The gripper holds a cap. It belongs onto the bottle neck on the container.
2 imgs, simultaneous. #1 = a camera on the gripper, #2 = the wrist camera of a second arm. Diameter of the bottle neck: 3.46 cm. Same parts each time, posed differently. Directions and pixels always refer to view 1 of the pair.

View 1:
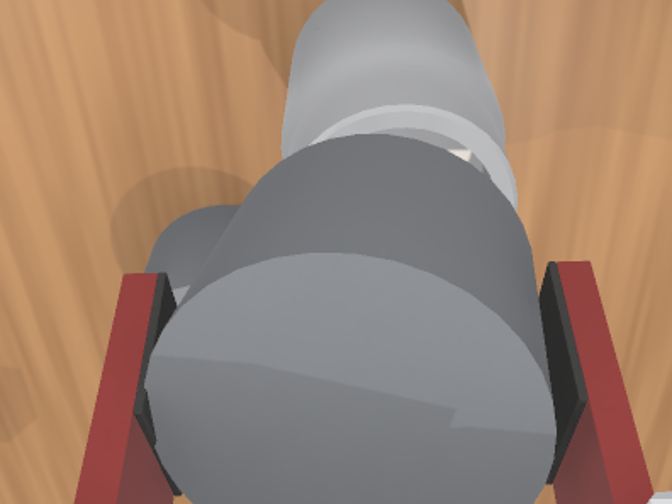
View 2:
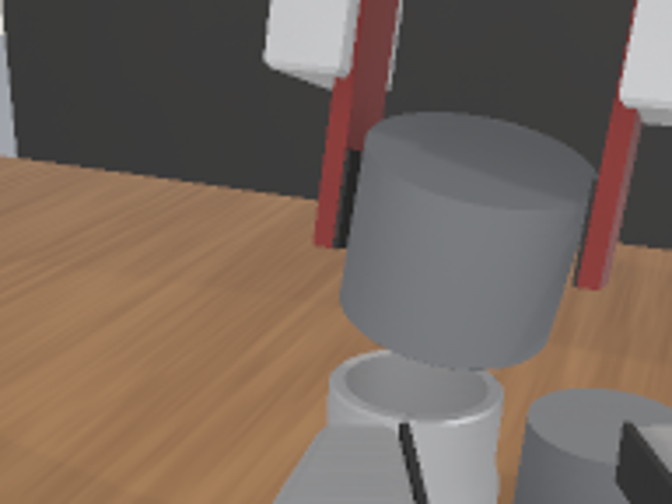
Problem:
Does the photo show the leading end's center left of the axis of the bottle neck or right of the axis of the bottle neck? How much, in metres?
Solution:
left, 0.0040 m

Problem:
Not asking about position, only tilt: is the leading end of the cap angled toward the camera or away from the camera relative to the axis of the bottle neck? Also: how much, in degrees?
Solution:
away, 7°

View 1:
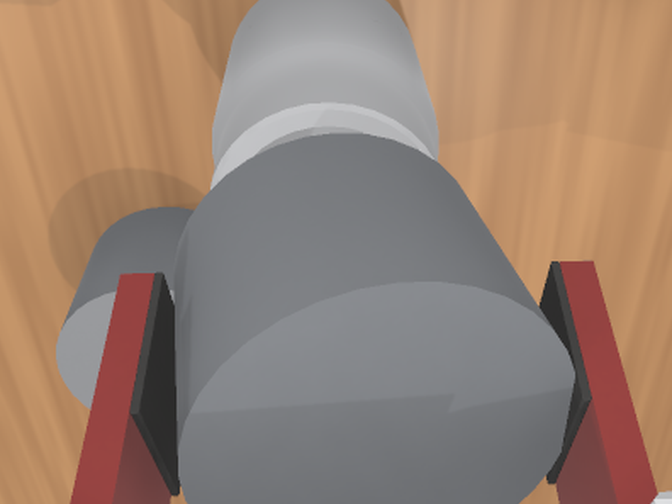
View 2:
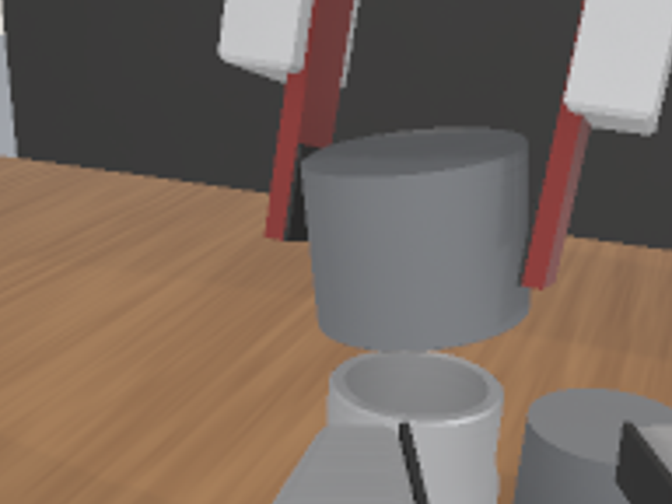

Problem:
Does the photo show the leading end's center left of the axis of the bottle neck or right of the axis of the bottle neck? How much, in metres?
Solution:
right, 0.0002 m

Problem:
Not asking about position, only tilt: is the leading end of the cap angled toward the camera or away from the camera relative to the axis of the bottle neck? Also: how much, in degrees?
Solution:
away, 1°

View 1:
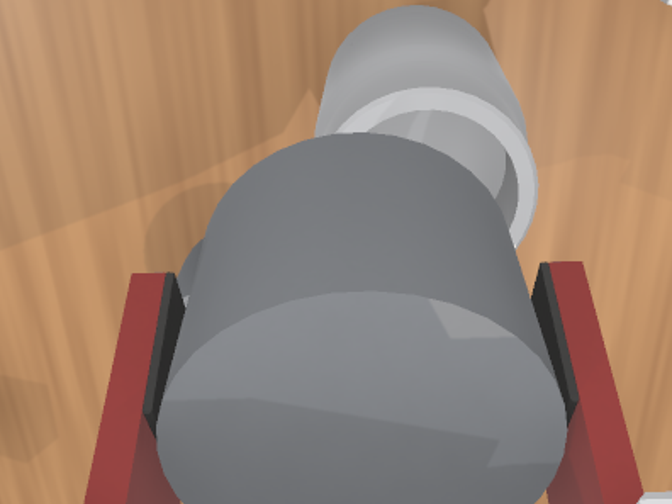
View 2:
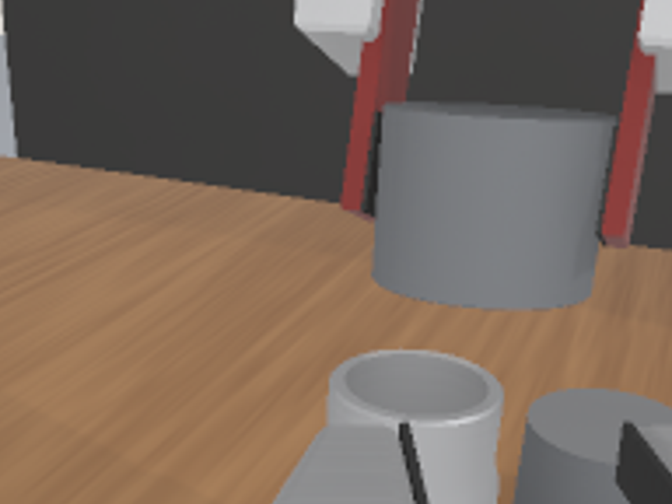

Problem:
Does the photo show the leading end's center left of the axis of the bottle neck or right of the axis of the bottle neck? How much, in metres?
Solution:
left, 0.0099 m

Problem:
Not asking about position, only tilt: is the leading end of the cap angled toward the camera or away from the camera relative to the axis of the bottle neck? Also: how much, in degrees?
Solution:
toward, 7°

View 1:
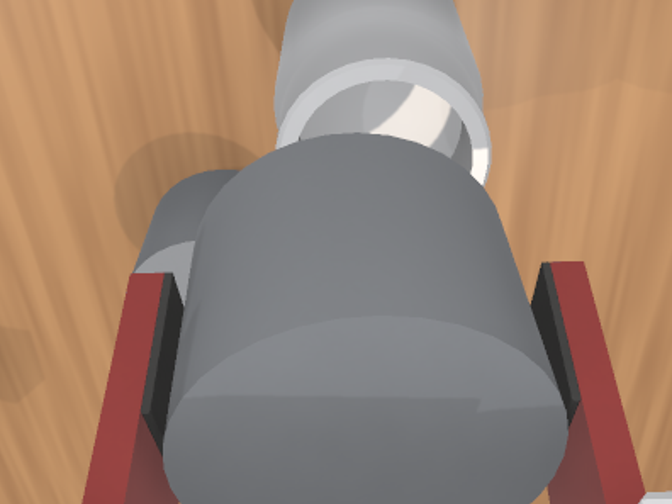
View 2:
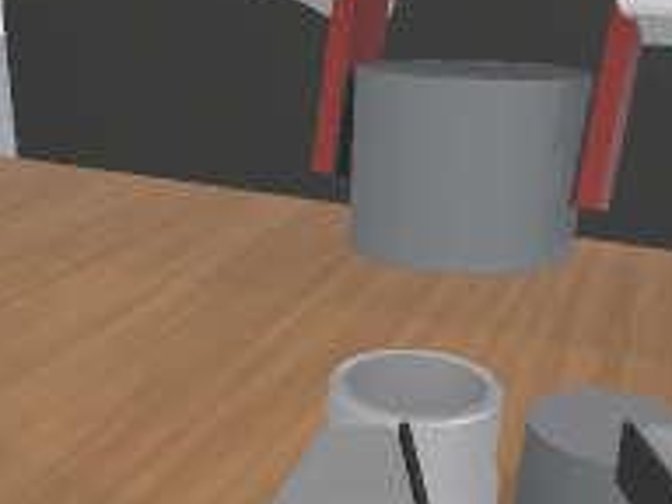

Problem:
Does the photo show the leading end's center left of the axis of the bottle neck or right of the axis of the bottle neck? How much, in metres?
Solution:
left, 0.0055 m

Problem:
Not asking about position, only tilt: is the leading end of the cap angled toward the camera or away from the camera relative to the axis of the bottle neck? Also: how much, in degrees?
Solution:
toward, 4°

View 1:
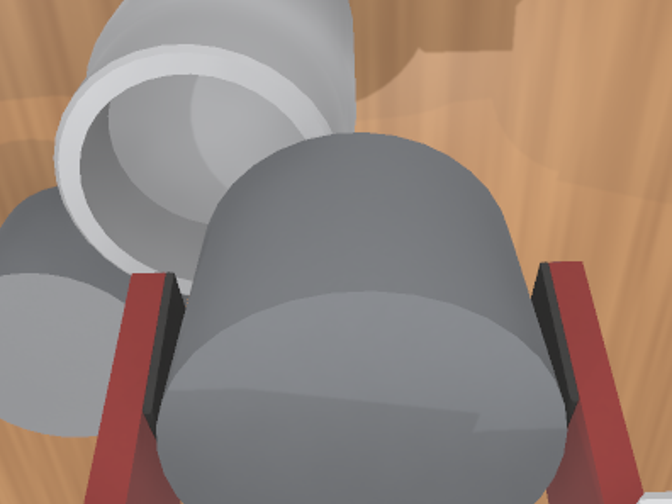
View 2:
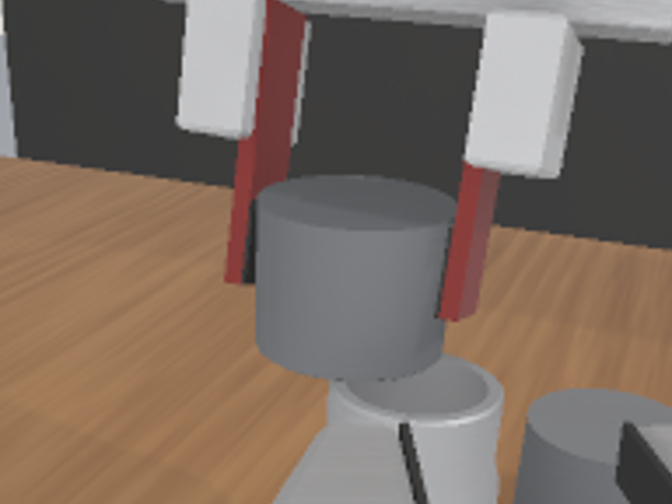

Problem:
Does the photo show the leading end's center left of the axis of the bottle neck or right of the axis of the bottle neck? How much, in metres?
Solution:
right, 0.0205 m

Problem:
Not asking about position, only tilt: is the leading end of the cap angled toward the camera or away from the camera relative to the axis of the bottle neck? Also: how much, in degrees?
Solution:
0°
